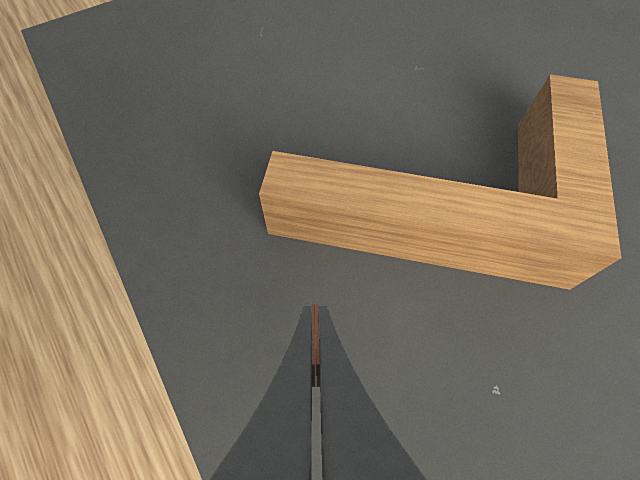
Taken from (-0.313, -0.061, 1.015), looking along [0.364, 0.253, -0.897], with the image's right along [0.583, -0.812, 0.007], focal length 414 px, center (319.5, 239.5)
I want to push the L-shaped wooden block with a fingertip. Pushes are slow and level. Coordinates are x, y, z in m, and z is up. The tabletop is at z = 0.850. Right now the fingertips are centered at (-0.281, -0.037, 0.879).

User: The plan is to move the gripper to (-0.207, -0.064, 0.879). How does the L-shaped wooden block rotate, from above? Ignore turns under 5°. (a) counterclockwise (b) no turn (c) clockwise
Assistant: b

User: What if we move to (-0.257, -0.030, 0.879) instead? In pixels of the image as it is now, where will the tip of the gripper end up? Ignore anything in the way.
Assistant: (337, 249)
